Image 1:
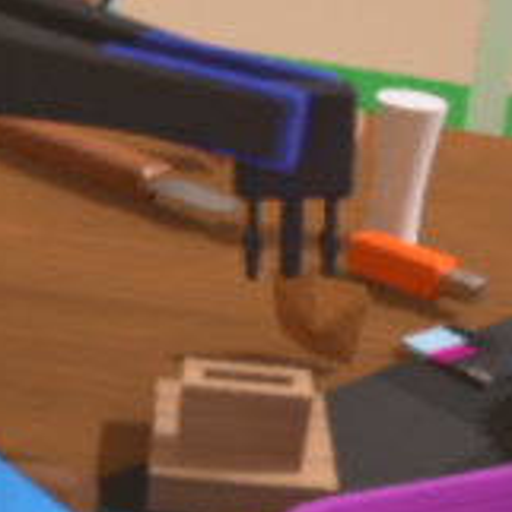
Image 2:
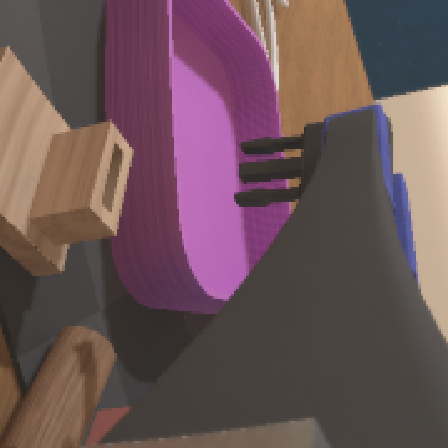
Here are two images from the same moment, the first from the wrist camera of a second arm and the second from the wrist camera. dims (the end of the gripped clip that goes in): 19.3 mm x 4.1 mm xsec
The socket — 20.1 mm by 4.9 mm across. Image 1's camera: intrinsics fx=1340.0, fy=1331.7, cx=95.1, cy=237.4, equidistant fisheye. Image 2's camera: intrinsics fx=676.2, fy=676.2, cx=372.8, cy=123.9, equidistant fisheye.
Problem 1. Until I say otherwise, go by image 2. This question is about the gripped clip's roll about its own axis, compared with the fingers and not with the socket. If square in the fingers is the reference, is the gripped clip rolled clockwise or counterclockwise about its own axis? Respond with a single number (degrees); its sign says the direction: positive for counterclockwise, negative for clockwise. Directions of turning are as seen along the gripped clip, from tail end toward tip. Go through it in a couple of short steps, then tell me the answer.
Across its tip, its midline runs from [236, 202] to [243, 145]
Square in the fingers, that would run from [231, 191] to [248, 156]
So it's rolled about 27° counterclockwise
Answer: 27

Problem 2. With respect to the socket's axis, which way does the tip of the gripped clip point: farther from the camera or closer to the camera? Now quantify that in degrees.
Farther, 2 degrees

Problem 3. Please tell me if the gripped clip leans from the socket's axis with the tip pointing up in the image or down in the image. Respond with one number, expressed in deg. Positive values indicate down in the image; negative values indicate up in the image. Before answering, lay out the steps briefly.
Tip at [240, 173]
30 mm back along its center line: [352, 161]
If it were straight, that would be at [352, 150]
The difference has a component of 10.3 px down in the image
At about 4.02 px/mm, that's 10.3 / 4.02 = 2.6 mm
Its tail end leans asin(2.6 / 30) = 5° that way, so its tip points up in the image
Answer: -5

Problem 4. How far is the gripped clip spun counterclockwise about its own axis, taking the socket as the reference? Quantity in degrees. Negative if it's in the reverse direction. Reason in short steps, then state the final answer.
Across its tip, its midline runs from [236, 202] to [243, 145]
Matched to the socket, that would run from [235, 200] to [245, 147]
So it's rolled about 6° counterclockwise
Answer: 6

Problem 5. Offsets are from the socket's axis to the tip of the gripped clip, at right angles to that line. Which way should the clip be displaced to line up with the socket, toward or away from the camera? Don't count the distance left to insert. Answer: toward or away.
toward
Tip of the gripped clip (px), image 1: [289, 275]
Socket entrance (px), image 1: [247, 377]
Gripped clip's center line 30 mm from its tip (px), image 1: [294, 132]
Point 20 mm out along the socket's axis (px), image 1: [259, 293]
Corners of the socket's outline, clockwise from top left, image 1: [201, 368], [293, 376], [294, 386], [201, 378]
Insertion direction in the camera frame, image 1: [-0.07, 0.93, 0.37]
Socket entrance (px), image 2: [112, 176]
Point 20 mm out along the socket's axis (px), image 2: [181, 162]
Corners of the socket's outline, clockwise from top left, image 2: [115, 141], [124, 153], [110, 214], [101, 202]
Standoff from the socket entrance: 30.1 mm
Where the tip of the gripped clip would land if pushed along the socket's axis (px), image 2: [139, 193]
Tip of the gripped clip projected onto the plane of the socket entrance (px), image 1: [270, 408]
